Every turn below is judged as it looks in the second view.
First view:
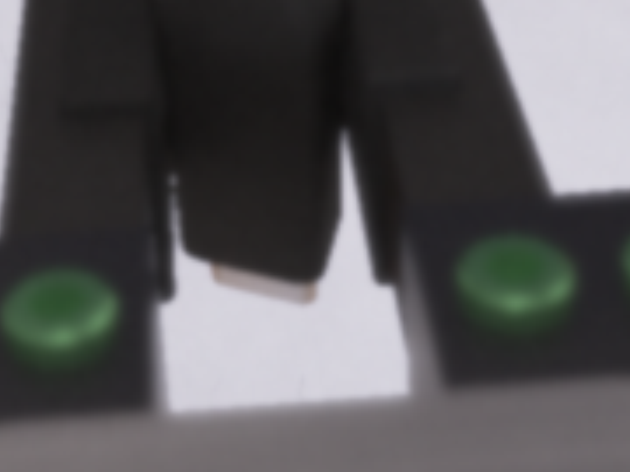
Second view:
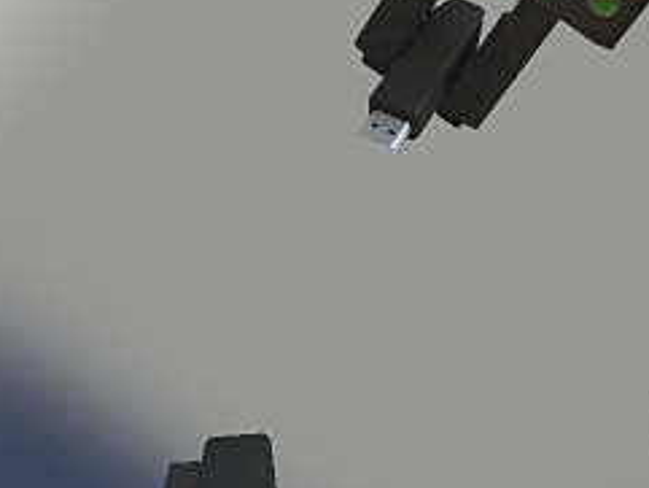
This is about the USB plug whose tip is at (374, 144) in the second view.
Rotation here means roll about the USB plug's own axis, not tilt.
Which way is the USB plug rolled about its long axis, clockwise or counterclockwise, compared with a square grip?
counterclockwise

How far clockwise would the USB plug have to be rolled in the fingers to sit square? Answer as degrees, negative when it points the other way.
20
